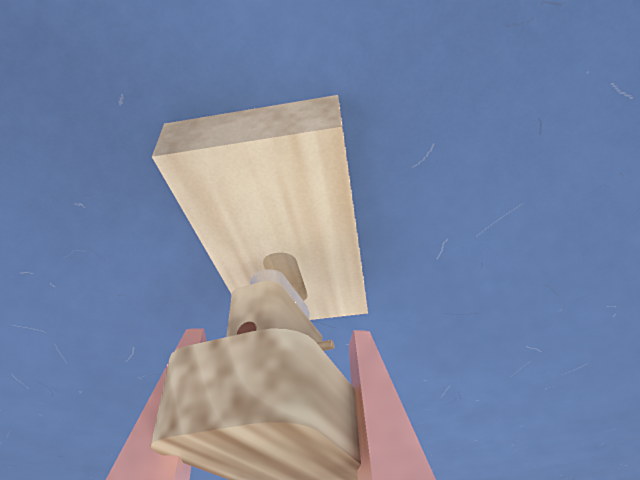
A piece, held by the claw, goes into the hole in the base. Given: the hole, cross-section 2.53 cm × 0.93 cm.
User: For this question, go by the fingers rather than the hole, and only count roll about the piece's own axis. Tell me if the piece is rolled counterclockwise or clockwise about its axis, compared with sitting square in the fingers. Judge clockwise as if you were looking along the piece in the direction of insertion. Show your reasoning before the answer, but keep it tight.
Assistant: Across its tip, its midline runs from x=267, y=298 to x=295, y=291
Square in the fingers, that would run from x=266, y=294 to x=297, y=294
So it's rolled about 25° counterclockwise
Answer: counterclockwise
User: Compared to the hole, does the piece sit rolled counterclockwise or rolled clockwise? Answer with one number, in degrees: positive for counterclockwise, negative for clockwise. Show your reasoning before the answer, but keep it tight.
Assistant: Across its tip, its midline runs from x=267, y=298 to x=295, y=291
Matched to the hole, that would run from x=266, y=296 to x=296, y=292
So it's rolled about 11° counterclockwise
Answer: 11
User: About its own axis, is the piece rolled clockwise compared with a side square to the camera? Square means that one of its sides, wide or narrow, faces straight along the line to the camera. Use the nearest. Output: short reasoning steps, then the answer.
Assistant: Across its tip, its midline runs from x=267, y=298 to x=295, y=291
Square to the camera, that would run from x=266, y=294 to x=297, y=294
So it's rolled about 25° counterclockwise
Answer: no
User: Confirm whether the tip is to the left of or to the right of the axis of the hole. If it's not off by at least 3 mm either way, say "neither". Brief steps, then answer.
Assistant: Tip at x=281, y=294, hole at x=286, y=280
Gap along the axis ≈ 8.6 mm
Pushed straight in, it lands at x=282, y=268
Its miss has a component of 4.4 px left
Scale that way ≈ 3.53 px/mm
Offset = 4.4 / 3.53 = 1.2 mm
Answer: neither
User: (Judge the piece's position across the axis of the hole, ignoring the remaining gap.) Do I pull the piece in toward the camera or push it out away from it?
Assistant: Push it out away from the camera, 5.3 mm.
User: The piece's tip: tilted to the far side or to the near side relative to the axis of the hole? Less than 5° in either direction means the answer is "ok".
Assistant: ok
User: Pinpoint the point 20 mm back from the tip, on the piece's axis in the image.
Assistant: x=279, y=366
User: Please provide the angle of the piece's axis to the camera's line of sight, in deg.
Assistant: 57°
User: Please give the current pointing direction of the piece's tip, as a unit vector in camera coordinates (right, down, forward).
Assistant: [-0.03, -0.76, 0.65]
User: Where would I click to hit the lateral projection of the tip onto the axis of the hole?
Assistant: x=286, y=305
